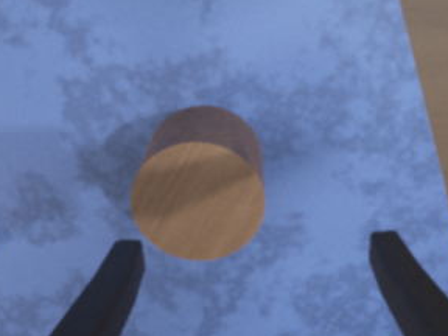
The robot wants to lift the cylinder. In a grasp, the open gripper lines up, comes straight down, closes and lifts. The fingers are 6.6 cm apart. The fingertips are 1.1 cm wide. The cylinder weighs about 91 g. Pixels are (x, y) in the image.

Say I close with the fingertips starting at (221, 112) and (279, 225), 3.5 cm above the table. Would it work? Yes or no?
No
